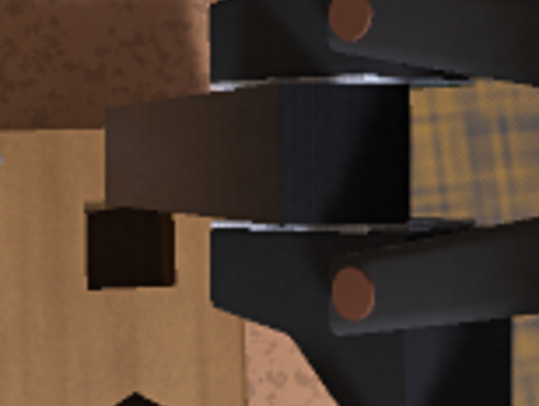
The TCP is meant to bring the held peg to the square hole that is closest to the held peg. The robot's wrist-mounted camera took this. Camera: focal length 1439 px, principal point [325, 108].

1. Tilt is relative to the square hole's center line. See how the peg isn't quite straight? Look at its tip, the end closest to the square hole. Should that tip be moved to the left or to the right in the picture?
Right
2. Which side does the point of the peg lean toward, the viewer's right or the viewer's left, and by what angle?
The viewer's left, 11°
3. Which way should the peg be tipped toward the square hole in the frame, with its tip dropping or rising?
dropping
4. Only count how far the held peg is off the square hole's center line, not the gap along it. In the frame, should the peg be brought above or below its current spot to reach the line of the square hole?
Below
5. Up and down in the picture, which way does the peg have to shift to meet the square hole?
Down
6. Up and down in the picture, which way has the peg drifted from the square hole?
Up
